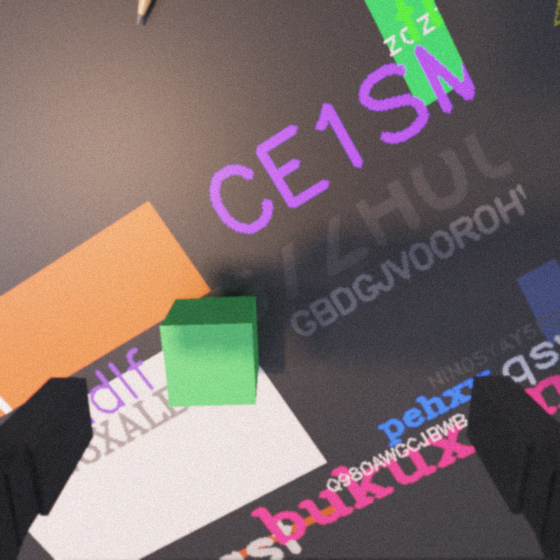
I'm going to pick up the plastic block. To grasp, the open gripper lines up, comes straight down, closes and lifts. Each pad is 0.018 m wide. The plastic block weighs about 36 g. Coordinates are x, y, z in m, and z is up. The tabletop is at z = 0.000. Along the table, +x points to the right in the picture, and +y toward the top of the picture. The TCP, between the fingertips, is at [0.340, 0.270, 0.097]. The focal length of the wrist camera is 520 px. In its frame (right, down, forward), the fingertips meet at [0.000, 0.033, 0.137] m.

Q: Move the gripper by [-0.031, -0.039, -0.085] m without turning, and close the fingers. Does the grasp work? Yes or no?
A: Yes

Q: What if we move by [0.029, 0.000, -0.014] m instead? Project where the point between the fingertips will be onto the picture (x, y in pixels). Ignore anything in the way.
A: [381, 381]

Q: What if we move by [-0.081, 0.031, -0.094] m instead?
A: [85, 220]

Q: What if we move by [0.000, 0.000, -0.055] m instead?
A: [279, 325]

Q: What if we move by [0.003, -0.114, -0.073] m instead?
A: [285, 537]
